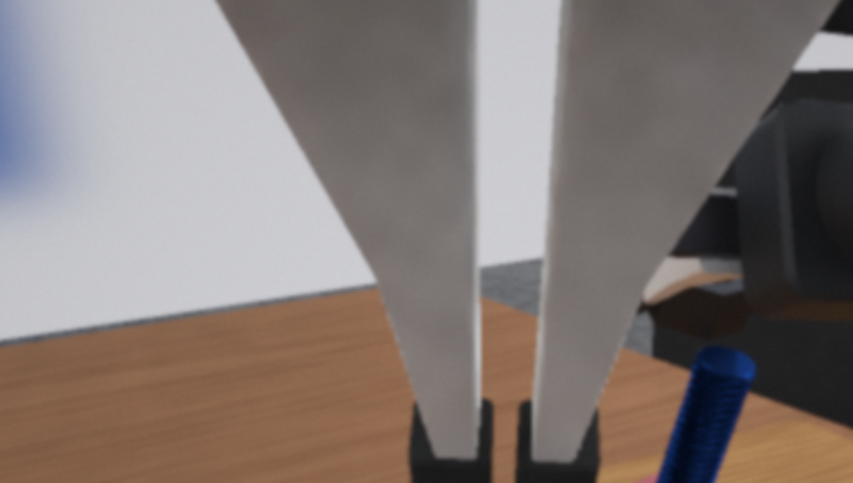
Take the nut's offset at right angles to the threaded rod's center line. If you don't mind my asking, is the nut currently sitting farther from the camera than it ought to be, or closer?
farther
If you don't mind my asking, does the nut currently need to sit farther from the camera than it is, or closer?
closer
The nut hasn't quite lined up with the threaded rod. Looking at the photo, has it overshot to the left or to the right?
It has overshot to the left.
